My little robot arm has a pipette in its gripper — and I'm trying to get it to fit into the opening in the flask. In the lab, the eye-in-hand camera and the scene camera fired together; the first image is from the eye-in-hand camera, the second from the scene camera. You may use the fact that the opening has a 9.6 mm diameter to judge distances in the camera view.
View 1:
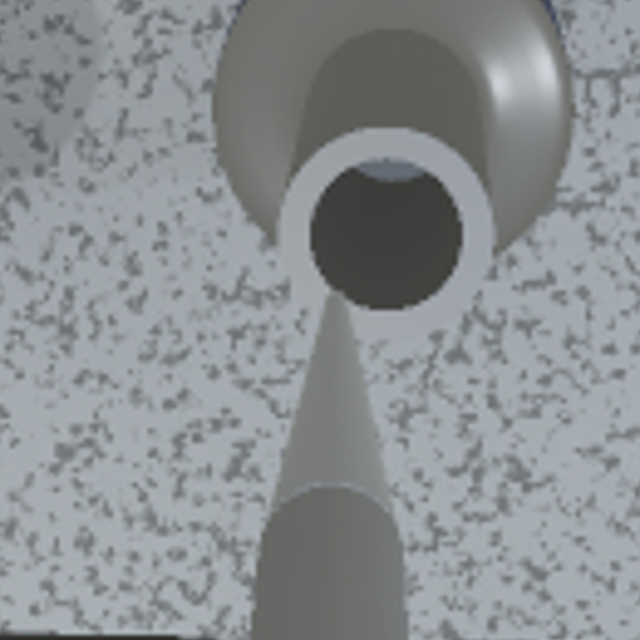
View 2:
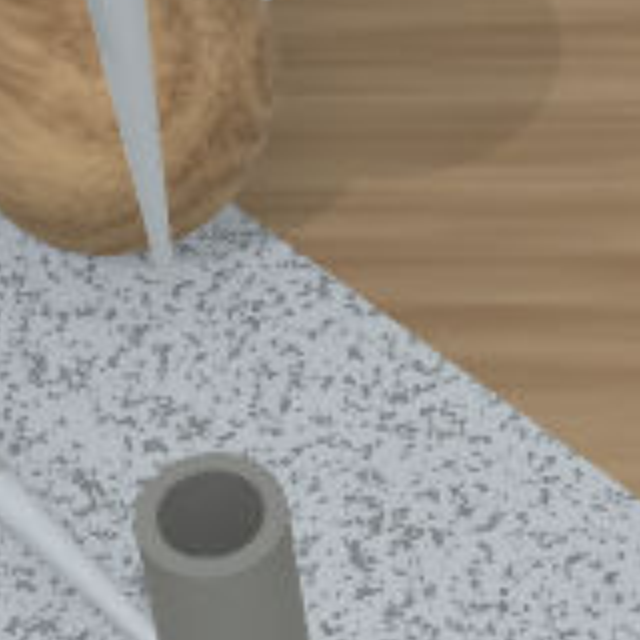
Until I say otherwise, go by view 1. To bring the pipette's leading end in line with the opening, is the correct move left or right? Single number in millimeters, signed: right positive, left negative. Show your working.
Tip at [336, 301], opening at [386, 234]
Gap along the axis ≈ 28.1 mm
Pushed straight in, it lands at [346, 214]
Its miss has a component of 39.2 px left
Scale that way ≈ 16.01 px/mm
Offset = 39.2 / 16.01 = 2.4 mm
So: 2.4
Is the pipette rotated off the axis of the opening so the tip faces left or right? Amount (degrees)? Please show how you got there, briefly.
Tip at [336, 301]
50 mm back along its center line: [331, 548]
If it were straight, that would be at [307, 538]
The difference has a component of 23.6 px right
At about 24.35 px/mm, that's 23.6 / 24.35 = 1.0 mm
Its rear end leans asin(1.0 / 50) = 1° that way, so its tip points left
So: Left, 1°
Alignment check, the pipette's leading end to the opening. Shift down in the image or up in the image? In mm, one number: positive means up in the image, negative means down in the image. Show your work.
Tip at [336, 301], opening at [386, 234]
Gap along the axis ≈ 28.1 mm
Pushed straight in, it lands at [346, 214]
Its miss has a component of 20.6 px up in the image
Scale that way ≈ 15.97 px/mm
Offset = 20.6 / 15.97 = 1.3 mm
So: -1.3
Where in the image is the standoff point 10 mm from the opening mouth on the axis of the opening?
[384, 264]
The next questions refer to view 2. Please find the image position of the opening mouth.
[210, 514]
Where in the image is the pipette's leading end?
[168, 286]
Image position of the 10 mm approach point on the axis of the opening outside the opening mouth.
[197, 445]
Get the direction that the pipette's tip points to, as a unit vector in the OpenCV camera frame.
[0.04, 0.62, 0.79]
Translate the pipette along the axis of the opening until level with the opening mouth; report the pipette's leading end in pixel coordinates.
[205, 489]
